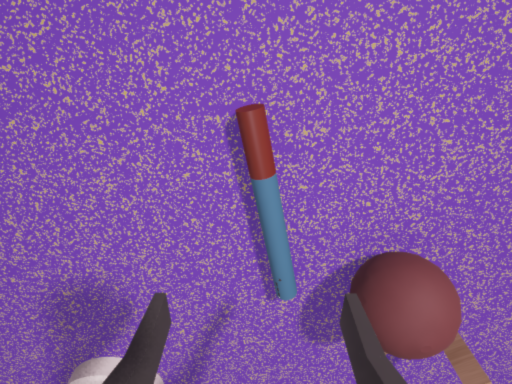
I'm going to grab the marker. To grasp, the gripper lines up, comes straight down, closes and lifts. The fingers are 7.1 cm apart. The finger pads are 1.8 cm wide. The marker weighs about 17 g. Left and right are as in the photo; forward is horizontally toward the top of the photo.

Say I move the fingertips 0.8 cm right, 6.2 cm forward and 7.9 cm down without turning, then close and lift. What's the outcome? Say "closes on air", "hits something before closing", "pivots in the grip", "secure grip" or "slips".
secure grip

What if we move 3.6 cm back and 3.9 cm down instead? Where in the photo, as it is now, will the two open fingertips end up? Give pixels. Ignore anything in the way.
(194, 297) and (317, 297)

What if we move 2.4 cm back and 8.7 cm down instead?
(205, 231) and (306, 231)

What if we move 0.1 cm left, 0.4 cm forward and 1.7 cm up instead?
(151, 340) and (352, 341)

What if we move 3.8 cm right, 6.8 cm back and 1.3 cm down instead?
(259, 374) and (387, 375)
